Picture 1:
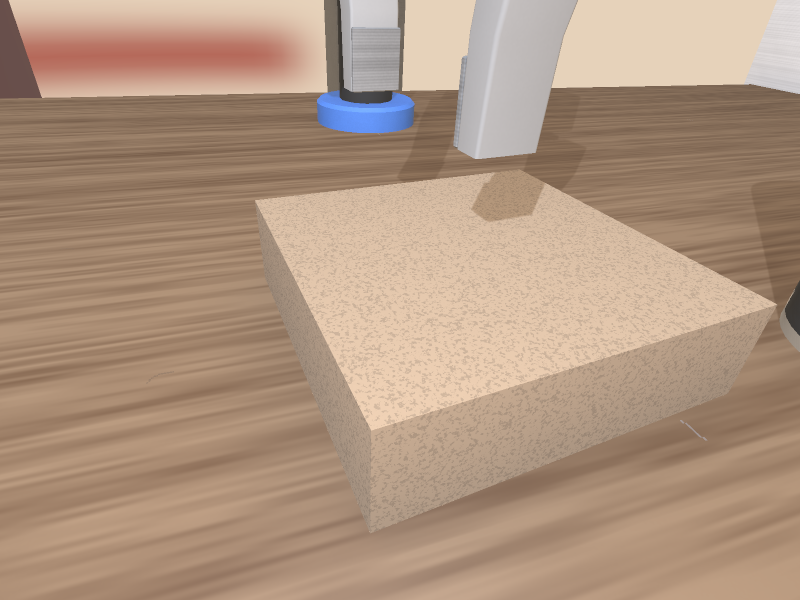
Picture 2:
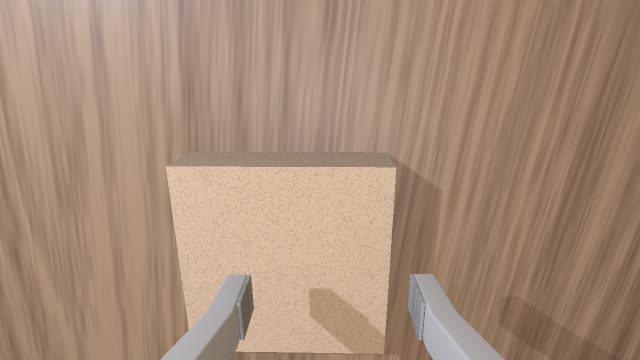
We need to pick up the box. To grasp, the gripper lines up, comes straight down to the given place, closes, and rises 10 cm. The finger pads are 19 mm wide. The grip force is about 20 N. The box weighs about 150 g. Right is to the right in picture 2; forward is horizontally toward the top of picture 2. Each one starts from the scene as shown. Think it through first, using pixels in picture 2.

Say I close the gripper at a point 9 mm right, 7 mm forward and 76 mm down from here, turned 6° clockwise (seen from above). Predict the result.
Open fingertips: [286, 211] and [397, 220]
Their height above the table: -2 mm
Way in: a finger hits the box at [276, 250].
Answer: A finger hits the box on the way in.

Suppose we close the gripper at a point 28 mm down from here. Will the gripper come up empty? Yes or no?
Open fingertips: [262, 261] and [397, 261]
Their height above the table: 46 mm
Way in: clear.
Between the pads: nothing. They close 10 mm short of it.
Answer: Yes

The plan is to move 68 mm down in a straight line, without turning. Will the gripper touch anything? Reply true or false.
Path of the gripper's tip: [330, 291] to [329, 230]
Height above the table: 74 mm to 5 mm
After 39 mm, a finger hits the box at [262, 238].
Answer: true
